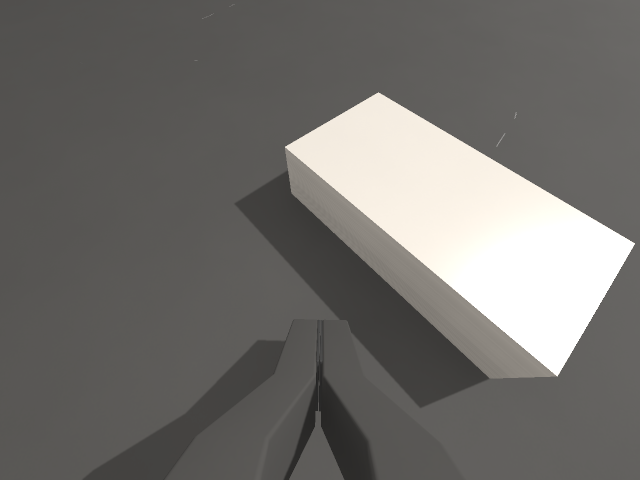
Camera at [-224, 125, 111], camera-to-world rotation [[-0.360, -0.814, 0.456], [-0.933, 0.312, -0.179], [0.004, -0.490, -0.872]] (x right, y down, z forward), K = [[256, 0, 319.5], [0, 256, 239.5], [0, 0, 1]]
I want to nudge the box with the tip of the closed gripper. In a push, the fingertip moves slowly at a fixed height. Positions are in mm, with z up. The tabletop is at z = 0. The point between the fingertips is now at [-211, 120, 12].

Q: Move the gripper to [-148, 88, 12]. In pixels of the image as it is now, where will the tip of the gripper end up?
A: [333, 189]

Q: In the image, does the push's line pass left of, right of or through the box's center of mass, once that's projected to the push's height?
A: Left of it

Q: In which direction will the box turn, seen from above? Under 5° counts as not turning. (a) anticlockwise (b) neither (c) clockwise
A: c
